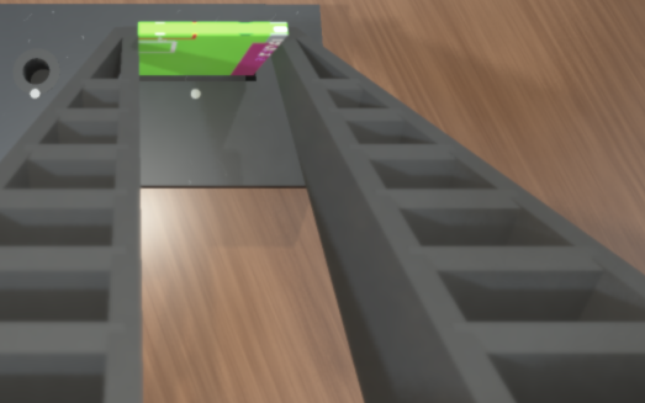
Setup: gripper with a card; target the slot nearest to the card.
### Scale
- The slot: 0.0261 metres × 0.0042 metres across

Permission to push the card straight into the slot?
Yes. It's lined up and straight, so push it straight in.
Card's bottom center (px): (195, 70)
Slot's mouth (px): (194, 71)
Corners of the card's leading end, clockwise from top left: (138, 65), (252, 65), (253, 75), (138, 75)
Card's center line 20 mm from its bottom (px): (205, 46)
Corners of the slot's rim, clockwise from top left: (133, 61), (255, 62), (256, 81), (133, 81)
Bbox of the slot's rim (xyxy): [133, 61, 256, 81]
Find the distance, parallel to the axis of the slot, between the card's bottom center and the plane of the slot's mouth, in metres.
Hard to tell when looking along the axis: probably 0.0000 to 0.0060 m. A side view would help.
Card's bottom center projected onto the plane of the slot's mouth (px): (194, 72)
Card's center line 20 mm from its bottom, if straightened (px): (206, 46)
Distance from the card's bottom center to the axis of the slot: 0.0003 m
